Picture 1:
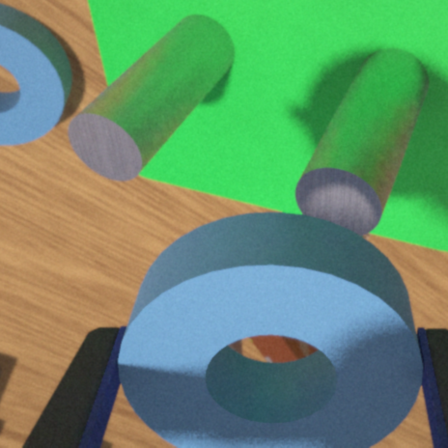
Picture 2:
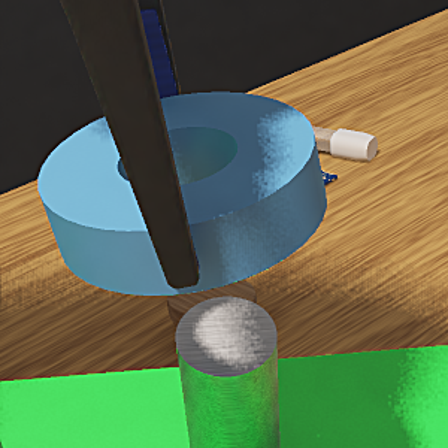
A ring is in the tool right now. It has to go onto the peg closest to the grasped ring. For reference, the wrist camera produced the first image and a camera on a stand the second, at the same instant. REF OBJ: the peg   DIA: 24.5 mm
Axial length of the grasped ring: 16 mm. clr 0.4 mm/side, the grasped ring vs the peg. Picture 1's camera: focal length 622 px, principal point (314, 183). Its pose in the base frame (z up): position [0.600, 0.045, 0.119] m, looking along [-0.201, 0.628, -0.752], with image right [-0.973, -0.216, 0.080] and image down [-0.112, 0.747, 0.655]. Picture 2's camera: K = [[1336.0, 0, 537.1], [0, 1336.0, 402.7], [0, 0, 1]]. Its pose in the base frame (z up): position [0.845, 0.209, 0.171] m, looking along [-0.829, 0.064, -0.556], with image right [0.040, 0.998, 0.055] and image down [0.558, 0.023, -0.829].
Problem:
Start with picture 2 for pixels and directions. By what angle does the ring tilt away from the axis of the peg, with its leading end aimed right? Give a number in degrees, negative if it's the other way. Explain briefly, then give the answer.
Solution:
Leading end at (195, 219)
10 mm back along its center line: (184, 179)
If it were straight, that would be at (192, 188)
The difference has a component of 7.1 px left
At about 4.84 px/mm, that's 7.1 / 4.84 = 1.5 mm
Its tail end leans asin(1.5 / 10) = 9° that way, so its leading end points right
=> 9

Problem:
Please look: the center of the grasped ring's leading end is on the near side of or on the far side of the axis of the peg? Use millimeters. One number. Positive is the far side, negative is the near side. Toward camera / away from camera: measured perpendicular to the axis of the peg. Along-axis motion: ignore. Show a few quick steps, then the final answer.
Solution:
Picture 2: leading end at (195, 219), peg at (226, 336)
Picture 1: leading end at (275, 321), peg at (337, 203)
Let g be the gap along the axis, d the offset away from picture 2's camera, and s the offset to the right in picture 2
s ≈ -4.7 mm
In picture 2 it looks 25.8 mm out along the axis: 0.59 g + 0.81 d + 0.01 s = 25.8
In picture 1 it looks 28.3 mm out along the axis: 0.71 g - 0.19 d + 0.68 s = 28.3
Solving: g = 44.3 mm, d = -0.3 mm
=> -0.3

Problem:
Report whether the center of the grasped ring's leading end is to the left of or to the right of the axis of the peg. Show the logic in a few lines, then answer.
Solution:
Leading end at (195, 219), peg at (226, 336)
Gap along the axis ≈ 44.6 mm
Pushed straight on, it lands at (207, 339)
Its miss has a component of 19.6 px left
Scale that way ≈ 4.17 px/mm
Offset = 19.6 / 4.17 = 4.7 mm
=> Left

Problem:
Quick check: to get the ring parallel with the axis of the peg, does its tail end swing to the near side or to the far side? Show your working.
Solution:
Leading end at (195, 219)
10 mm back along its center line: (184, 179)
If it were straight, that would be at (192, 188)
The difference has a component of 11.3 px to the far side
At about 3.53 px/mm, that's 11.3 / 3.53 = 3.2 mm
Its tail end leans asin(3.2 / 10) = 19° that way, so its leading end points to the near side
=> Near side
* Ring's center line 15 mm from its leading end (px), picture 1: (271, 378)
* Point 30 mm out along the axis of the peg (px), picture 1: (300, 286)
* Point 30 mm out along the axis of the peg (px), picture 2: (220, 258)
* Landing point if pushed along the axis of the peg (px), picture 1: (336, 190)
